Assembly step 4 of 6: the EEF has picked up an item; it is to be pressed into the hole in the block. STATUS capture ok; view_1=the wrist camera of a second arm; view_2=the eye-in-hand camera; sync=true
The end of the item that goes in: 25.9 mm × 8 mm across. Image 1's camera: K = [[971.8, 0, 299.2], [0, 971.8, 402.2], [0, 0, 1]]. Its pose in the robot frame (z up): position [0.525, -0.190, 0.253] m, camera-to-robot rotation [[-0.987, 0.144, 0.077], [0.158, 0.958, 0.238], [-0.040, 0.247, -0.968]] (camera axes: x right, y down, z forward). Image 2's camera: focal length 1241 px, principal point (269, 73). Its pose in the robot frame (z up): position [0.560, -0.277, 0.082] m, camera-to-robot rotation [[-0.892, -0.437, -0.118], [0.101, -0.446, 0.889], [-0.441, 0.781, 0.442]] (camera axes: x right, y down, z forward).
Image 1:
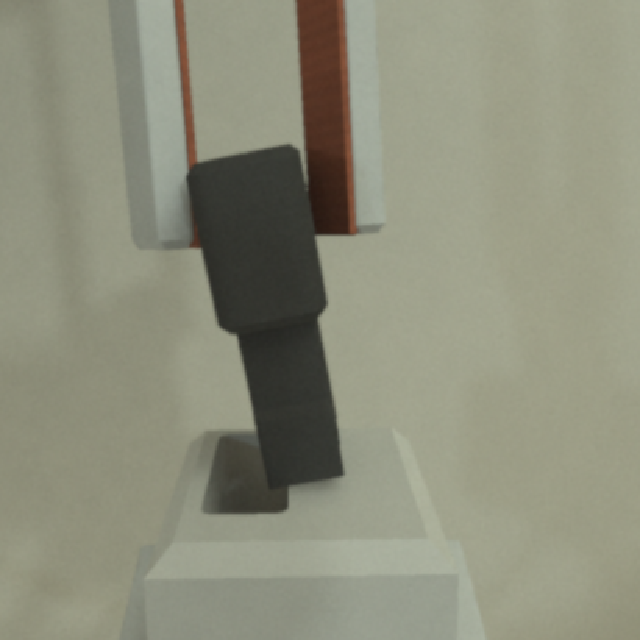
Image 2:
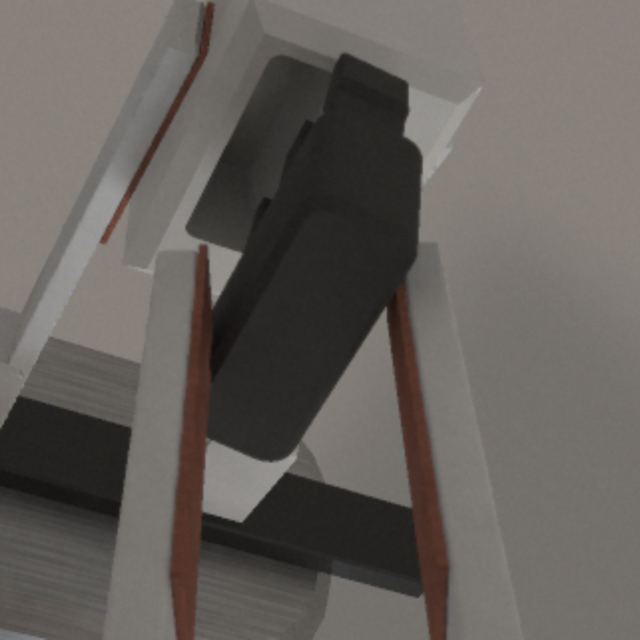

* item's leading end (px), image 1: (306, 448)
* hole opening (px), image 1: (249, 469)
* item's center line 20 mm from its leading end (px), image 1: (271, 276)
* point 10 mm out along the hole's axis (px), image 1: (247, 380)
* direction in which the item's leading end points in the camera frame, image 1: [0.19, 0.95, 0.26]
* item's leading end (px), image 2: (329, 150)
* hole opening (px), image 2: (261, 158)
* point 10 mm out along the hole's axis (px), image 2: (262, 213)
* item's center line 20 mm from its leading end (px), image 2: (309, 255)
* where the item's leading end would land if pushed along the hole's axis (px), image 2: (329, 145)
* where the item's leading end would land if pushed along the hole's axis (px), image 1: (306, 455)

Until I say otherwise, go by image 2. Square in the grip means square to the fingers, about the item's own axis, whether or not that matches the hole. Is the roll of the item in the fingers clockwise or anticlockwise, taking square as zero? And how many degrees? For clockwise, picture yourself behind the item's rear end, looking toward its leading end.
26° clockwise

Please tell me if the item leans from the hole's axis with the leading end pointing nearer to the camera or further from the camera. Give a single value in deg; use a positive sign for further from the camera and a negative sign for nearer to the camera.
5

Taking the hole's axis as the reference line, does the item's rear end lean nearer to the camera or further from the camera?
nearer

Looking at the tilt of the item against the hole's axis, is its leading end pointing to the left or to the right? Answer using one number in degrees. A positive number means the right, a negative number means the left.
9

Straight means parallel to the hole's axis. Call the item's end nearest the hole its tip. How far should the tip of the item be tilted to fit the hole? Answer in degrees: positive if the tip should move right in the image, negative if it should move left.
-9°

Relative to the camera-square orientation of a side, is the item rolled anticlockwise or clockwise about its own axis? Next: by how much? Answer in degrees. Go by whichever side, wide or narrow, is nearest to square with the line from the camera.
16° clockwise

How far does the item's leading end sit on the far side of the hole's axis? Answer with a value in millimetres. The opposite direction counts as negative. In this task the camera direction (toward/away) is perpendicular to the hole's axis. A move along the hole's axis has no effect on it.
-1.2

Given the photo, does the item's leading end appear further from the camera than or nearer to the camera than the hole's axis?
nearer

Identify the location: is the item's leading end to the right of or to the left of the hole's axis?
right

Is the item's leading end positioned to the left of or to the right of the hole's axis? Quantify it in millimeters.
7.6 mm right

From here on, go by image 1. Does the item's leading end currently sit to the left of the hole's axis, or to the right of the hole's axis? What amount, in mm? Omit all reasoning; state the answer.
6.3 mm right

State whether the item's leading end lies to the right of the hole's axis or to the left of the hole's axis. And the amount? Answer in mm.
6.3 mm right
